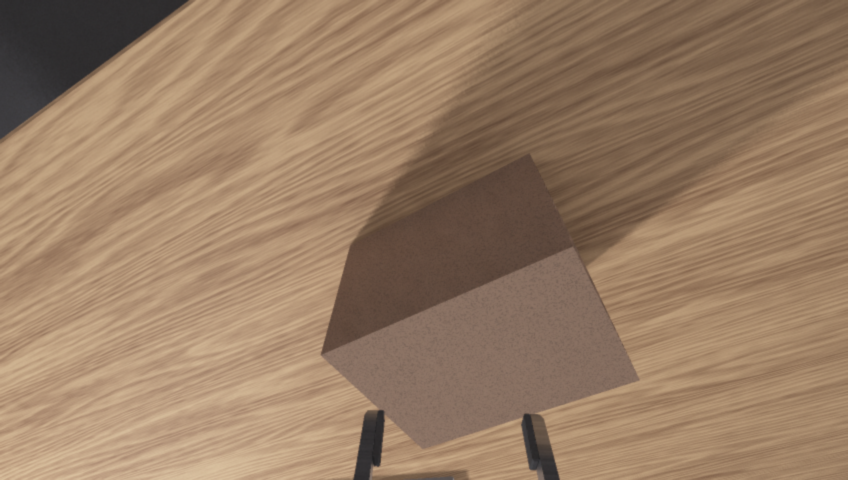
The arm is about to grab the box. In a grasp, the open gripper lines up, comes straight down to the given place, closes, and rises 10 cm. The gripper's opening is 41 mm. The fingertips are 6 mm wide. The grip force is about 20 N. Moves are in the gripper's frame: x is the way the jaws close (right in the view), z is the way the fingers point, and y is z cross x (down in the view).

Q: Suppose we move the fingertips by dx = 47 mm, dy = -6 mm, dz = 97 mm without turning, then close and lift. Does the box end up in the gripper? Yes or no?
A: No

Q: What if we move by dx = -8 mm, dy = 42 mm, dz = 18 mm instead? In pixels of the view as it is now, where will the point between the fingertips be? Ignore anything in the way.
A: [423, 437]
